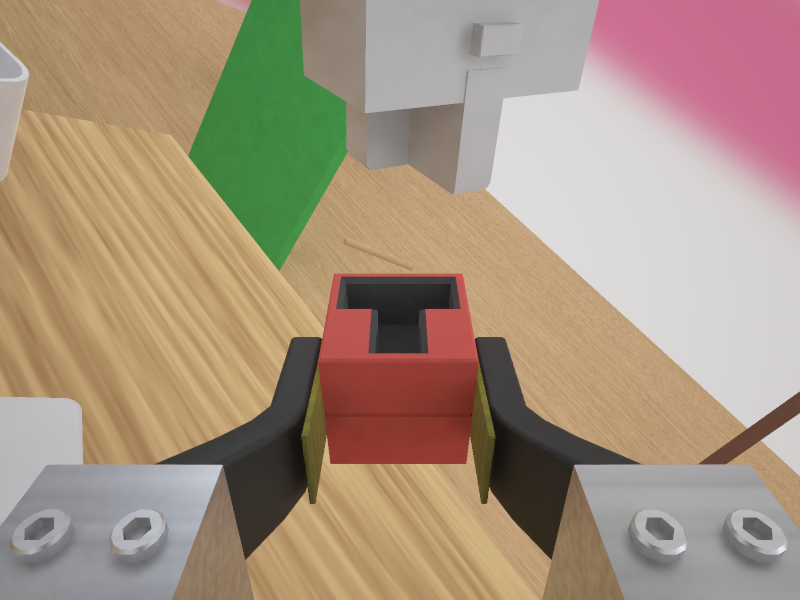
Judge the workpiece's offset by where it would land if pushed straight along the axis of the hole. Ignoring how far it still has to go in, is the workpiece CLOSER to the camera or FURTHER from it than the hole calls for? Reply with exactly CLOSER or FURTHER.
CLOSER
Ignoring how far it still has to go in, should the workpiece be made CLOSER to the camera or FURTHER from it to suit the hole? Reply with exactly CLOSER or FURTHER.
FURTHER
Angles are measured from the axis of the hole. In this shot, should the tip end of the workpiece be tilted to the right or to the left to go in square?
It should be tilted to the right.
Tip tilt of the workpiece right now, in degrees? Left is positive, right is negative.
+3°
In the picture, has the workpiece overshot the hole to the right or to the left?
It has overshot to the right.
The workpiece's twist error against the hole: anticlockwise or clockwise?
The twist error is anticlockwise.
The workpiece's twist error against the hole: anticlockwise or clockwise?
The twist error is anticlockwise.
